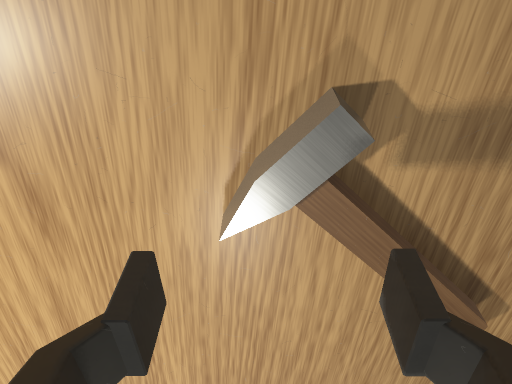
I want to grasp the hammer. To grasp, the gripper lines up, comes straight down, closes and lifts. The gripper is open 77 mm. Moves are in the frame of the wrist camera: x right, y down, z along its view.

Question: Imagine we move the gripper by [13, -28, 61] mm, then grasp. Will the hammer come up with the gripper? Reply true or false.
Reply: false

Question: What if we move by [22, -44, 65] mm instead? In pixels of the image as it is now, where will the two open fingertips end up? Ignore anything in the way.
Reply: [235, 166] and [382, 163]

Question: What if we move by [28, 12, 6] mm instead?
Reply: [241, 308] and [455, 306]

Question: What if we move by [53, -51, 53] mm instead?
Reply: [296, 148] and [455, 146]

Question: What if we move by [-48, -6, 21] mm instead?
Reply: [56, 250] and [246, 248]

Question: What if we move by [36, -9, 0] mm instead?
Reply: [265, 251] and [490, 249]

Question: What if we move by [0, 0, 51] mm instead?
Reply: [188, 253] and [347, 252]

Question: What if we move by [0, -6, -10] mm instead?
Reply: [152, 266] and [395, 264]
